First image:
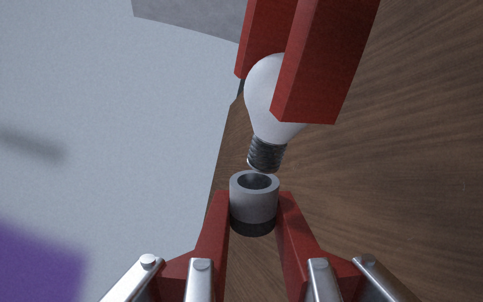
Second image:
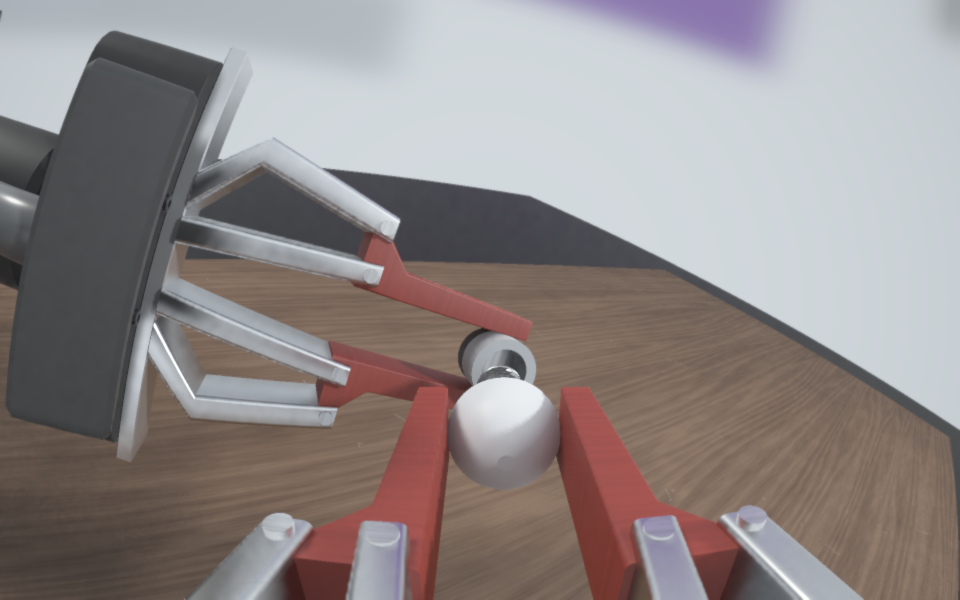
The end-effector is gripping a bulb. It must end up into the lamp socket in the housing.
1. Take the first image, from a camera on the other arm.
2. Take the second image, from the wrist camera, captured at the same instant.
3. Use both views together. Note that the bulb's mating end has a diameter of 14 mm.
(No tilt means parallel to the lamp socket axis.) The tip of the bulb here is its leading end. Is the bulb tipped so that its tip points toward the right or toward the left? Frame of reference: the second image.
Its tip points toward the right.
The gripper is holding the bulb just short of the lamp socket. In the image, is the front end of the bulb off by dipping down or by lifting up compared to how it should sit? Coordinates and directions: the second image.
up
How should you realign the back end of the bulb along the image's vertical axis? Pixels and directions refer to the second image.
Tilt it up
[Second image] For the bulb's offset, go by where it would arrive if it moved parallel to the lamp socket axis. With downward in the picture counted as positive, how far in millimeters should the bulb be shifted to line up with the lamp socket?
-1 mm
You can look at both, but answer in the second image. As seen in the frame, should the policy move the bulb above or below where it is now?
Above
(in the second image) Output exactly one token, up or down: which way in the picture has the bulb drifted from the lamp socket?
down
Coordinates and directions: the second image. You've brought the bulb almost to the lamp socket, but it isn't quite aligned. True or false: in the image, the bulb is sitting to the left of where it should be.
True
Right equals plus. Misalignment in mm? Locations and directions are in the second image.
-4 mm
